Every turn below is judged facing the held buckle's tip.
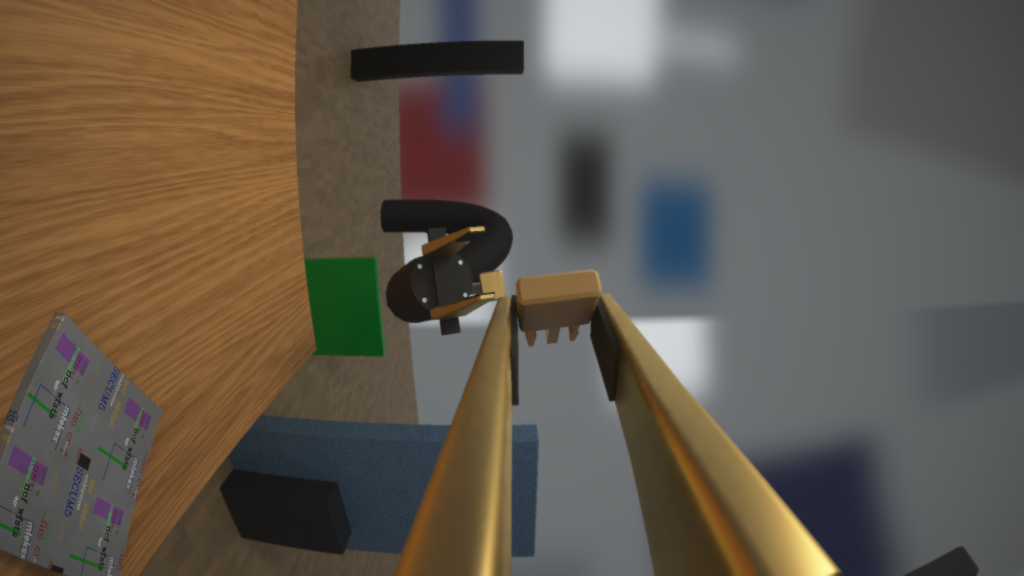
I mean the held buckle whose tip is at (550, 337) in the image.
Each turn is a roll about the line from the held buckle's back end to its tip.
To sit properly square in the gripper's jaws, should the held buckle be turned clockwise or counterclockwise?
Counterclockwise
